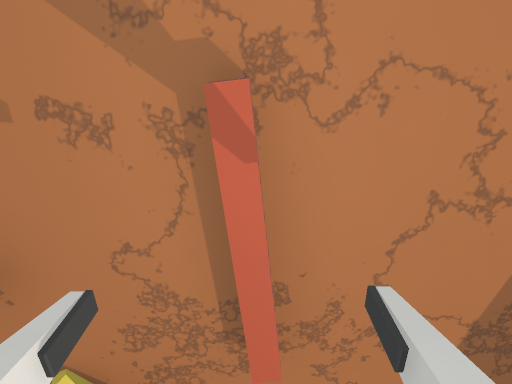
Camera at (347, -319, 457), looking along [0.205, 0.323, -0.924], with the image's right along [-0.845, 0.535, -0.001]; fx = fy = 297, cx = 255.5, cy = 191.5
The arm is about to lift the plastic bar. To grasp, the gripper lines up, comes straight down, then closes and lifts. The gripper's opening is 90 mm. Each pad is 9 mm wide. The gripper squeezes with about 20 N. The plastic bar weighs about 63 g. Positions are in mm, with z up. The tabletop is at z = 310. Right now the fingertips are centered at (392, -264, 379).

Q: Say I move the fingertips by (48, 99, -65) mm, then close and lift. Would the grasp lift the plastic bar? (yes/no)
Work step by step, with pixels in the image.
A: Open fingertips: (195, 357) and (328, 355)
Their height above the table: 4 mm
Way in: clear.
The fingers overlap it by 17 mm from their tips.
Width at the pads: 18 mm
Once gripped, the pads press on it head-on.
Weight: about 63 g
Center of mass: (251, 253), 87 mm horizontally from the middle of where it's gripped
The pads can hold that.
Answer: yes
